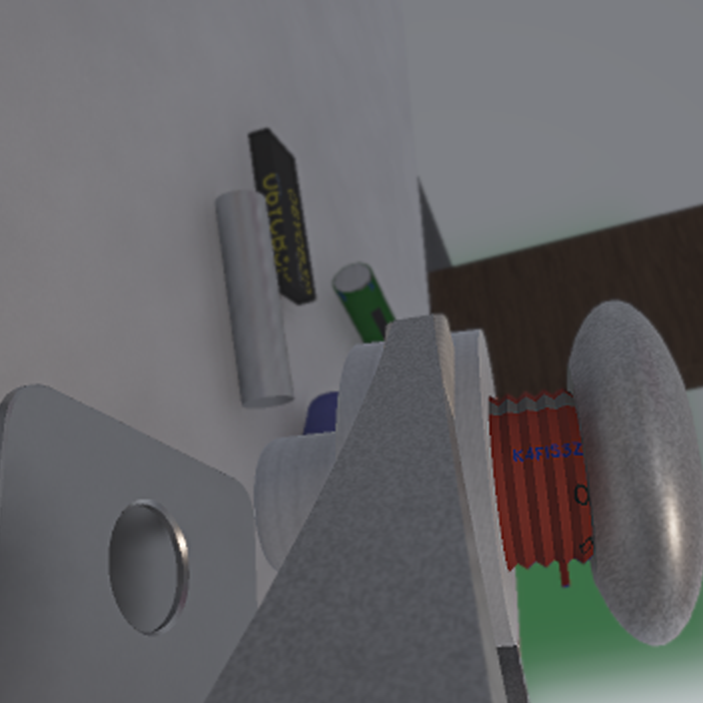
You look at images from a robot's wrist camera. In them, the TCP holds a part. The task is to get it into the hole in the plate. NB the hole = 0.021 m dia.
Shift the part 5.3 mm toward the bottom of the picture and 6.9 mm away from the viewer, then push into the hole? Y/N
No. Swing the part's rear end 5.2° toward the top of the picture and 4.3° toward the viewer, pivoting on its leading end. Then make that move, and push it straight in.
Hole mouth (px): (152, 565)
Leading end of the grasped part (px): (278, 506)
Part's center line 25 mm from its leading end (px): (439, 488)
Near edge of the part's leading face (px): (254, 509)
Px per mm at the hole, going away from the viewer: 3.6
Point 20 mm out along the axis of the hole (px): (263, 543)
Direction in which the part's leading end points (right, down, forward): [-0.99, 0.12, 0.09]
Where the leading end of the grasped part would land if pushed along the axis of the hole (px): (122, 538)
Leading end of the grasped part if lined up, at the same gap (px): (301, 536)
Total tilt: 6.8°
